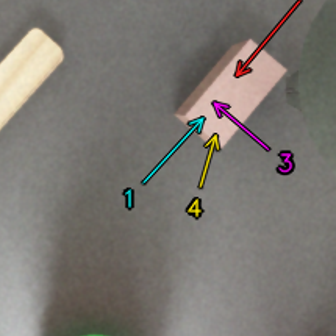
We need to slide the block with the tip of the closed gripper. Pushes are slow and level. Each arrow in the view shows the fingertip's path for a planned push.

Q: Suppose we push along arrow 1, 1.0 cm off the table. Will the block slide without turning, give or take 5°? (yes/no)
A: yes
